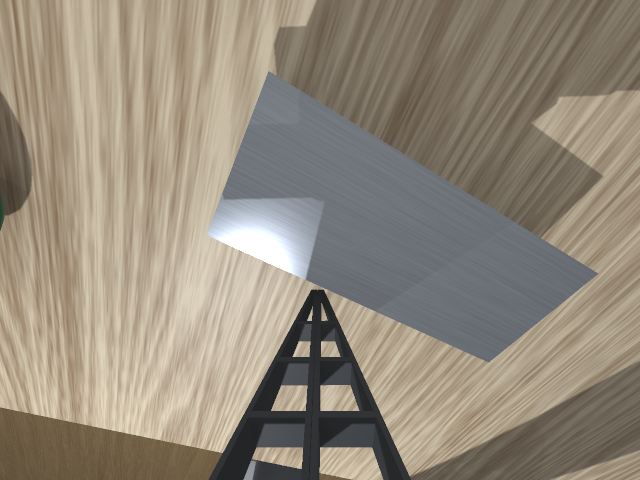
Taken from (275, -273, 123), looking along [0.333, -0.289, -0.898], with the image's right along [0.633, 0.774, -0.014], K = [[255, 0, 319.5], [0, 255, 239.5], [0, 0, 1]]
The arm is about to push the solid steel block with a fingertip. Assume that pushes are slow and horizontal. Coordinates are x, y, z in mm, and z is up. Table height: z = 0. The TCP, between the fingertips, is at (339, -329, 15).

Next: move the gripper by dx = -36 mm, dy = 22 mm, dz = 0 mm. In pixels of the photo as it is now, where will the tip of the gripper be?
(304, 219)

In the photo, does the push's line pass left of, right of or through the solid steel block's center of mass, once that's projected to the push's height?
Left of it

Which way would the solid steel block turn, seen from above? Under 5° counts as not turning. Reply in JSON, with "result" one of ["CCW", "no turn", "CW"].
{"result": "CW"}
